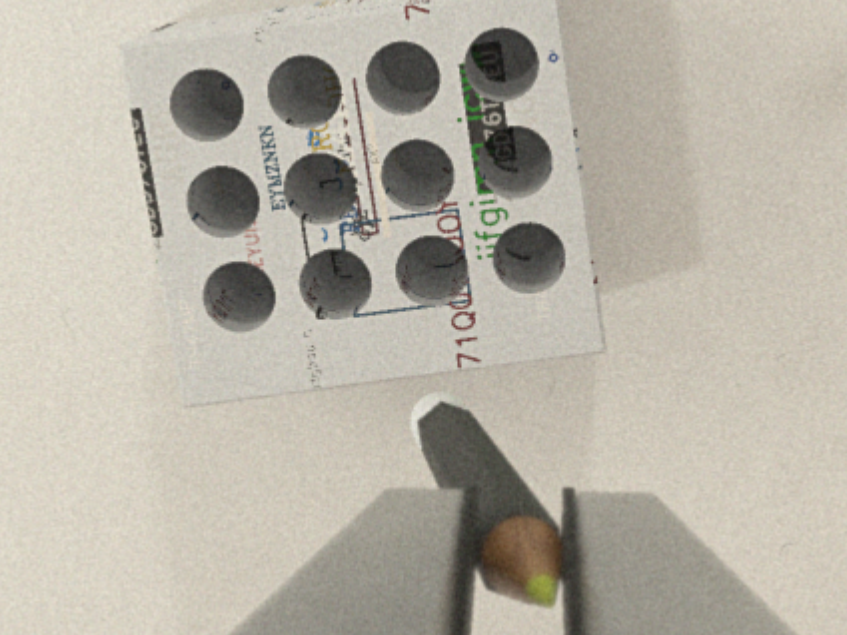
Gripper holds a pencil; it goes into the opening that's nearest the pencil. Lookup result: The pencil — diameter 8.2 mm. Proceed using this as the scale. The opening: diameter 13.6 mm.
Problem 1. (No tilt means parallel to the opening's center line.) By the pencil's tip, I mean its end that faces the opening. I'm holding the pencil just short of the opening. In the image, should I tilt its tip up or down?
Up
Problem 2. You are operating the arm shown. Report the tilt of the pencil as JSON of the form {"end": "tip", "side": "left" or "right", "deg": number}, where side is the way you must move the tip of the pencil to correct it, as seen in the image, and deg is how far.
{"end": "tip", "side": "right", "deg": 7}
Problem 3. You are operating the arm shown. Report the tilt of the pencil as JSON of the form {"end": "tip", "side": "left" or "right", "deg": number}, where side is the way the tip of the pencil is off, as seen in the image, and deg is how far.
{"end": "tip", "side": "left", "deg": 7}
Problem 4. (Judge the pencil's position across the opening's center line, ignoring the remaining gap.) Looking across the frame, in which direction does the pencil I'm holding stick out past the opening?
To the right.
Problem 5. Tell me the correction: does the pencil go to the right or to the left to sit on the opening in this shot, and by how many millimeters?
To the left, 6 millimeters
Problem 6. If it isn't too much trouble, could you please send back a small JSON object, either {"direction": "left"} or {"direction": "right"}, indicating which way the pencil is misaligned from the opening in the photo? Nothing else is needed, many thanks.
{"direction": "right"}
